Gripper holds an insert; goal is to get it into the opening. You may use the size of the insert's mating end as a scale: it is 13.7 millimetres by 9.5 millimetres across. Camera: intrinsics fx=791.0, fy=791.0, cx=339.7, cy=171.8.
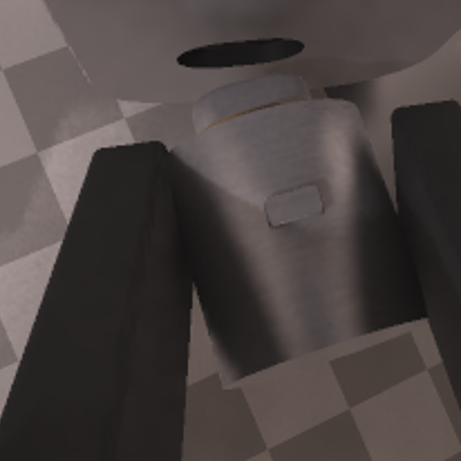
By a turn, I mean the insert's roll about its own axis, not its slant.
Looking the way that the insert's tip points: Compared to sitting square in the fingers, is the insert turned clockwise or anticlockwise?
Clockwise
